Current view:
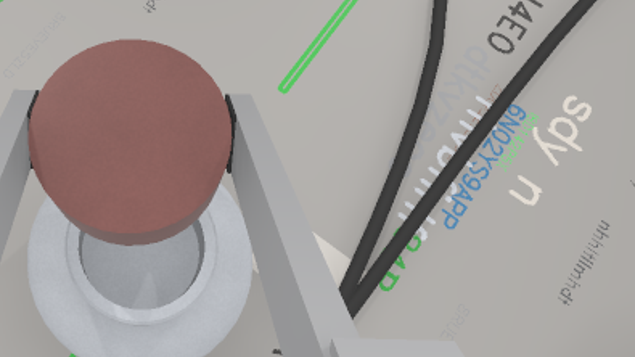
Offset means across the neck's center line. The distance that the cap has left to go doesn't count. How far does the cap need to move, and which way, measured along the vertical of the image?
22 mm toward the bottom
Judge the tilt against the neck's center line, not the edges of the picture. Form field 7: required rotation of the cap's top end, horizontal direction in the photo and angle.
Right, 3°
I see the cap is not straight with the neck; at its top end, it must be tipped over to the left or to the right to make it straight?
It must be tipped to the right.
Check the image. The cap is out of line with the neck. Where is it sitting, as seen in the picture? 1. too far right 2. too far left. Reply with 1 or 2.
2
